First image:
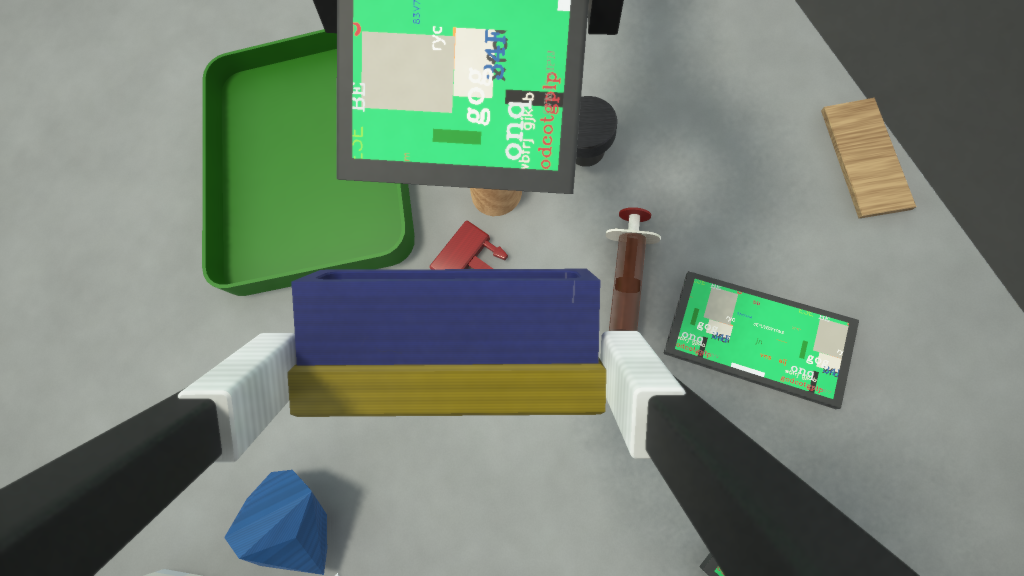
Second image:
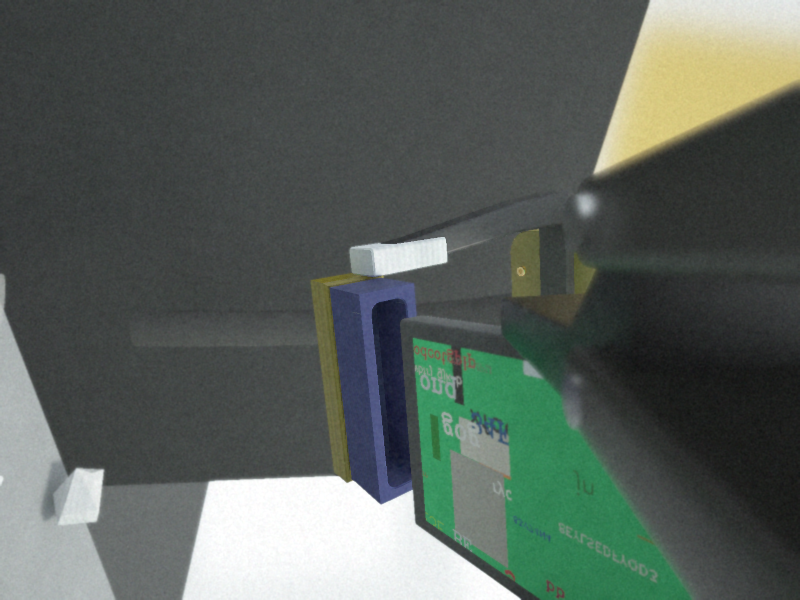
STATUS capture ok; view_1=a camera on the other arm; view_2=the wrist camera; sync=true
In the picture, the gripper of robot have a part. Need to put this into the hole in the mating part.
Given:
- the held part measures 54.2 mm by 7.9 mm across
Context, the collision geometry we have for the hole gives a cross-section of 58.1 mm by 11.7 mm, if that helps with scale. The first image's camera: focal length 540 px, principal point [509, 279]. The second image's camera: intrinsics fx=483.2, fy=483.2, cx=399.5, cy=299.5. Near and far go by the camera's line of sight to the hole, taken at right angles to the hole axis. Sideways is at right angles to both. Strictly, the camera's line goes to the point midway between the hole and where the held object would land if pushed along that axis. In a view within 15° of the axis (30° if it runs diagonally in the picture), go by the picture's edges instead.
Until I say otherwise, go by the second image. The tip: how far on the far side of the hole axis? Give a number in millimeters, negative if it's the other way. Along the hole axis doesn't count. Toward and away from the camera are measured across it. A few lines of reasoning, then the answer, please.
The second image: tip at [419, 421], hole at [397, 395]
The first image: tip at [456, 186], hole at [450, 274]
Let g be the gap along the axis, d the offset away from the second image's camera, and s the offset downward in the second image
s ≈ 3.2 mm
In the second image it looks 8.1 mm out along the axis: 0.63 g + 0.78 d - 0.01 s = 8.1
In the first image it looks 20.5 mm out along the axis: 0.99 g - 0.1 d + 0.1 s = 20.5
Solving: g = 19.8 mm, d = -5.6 mm
Answer: -5.6
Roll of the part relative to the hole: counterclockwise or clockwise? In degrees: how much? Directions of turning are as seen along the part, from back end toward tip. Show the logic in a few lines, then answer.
Across its tip, its midline runs from [412, 317] to [426, 520]
Matched to the hole, that would run from [407, 318] to [431, 517]
So it's rolled about 3° clockwise
Answer: 3° clockwise
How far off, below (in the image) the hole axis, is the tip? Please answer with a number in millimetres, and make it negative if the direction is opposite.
3.2
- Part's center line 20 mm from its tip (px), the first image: [459, 97]
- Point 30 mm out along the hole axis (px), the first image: [447, 138]
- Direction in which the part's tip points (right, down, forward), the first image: [-0.06, 0.98, 0.18]
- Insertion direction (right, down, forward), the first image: [0.00, 0.99, 0.15]
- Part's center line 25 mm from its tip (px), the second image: [491, 452]
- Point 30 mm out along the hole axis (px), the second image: [465, 431]
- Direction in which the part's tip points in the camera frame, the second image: [-0.58, -0.06, 0.81]
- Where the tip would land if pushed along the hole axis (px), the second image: [379, 398]
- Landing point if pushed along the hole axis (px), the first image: [457, 270]
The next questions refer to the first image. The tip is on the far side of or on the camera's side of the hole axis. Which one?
Far side
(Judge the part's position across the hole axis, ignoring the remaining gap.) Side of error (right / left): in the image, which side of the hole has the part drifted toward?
Right
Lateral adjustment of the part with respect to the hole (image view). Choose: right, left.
Left
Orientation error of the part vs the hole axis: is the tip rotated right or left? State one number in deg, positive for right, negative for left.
-3
